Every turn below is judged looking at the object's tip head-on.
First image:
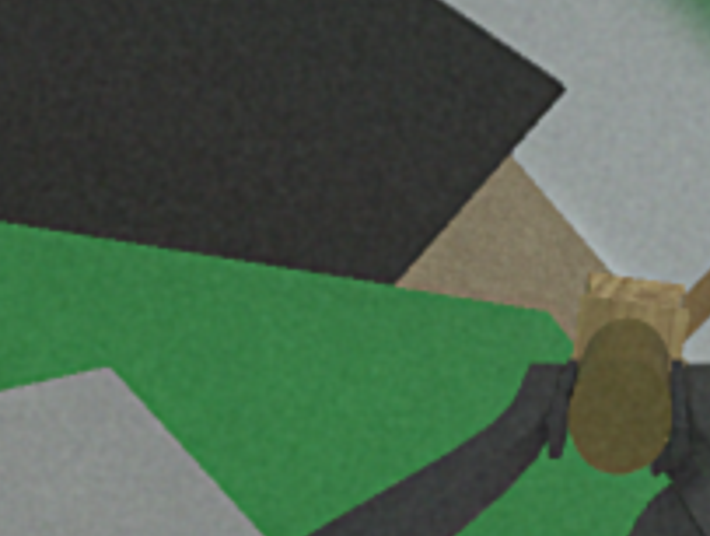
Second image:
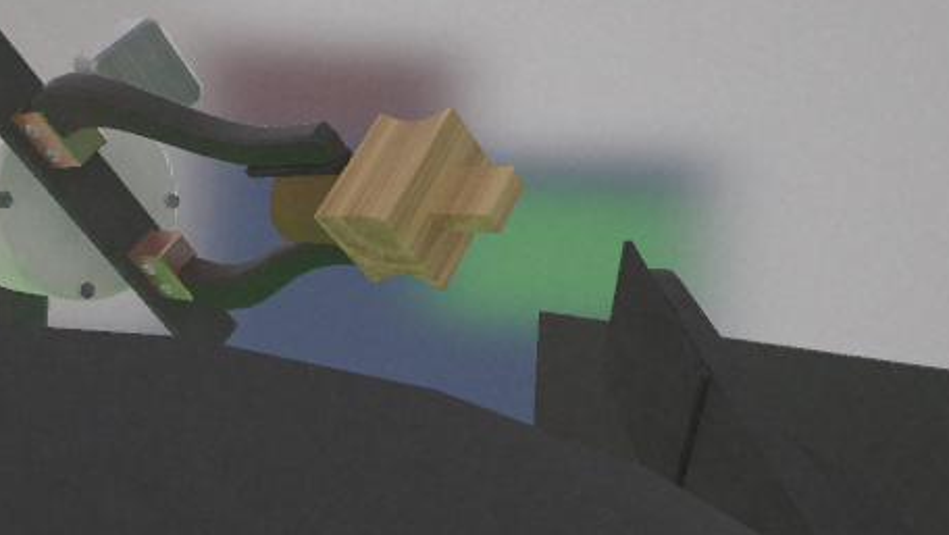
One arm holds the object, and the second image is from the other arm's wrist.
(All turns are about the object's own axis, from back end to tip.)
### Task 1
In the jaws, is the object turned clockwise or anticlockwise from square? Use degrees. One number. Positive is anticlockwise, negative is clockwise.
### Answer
8
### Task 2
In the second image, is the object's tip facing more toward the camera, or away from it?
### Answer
toward
